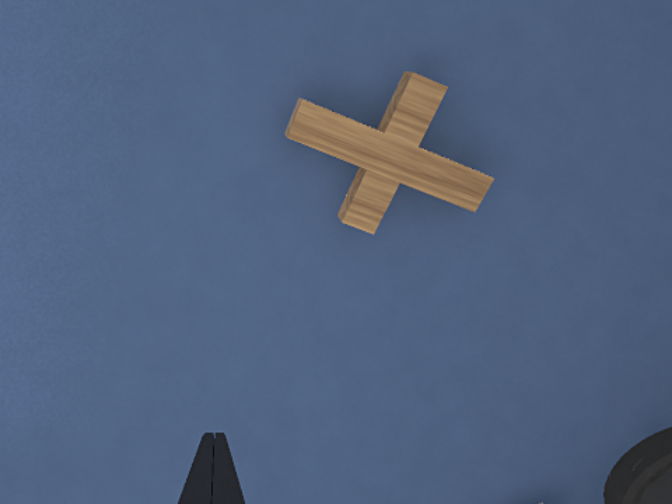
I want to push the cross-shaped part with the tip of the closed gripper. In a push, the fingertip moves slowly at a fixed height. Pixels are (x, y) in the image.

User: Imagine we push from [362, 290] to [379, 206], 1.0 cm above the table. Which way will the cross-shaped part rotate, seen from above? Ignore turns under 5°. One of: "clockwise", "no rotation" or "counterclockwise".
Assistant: no rotation

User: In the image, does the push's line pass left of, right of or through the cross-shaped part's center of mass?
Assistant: Through it

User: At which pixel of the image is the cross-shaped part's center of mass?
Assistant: [388, 155]

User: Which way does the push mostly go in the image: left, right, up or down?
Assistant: up
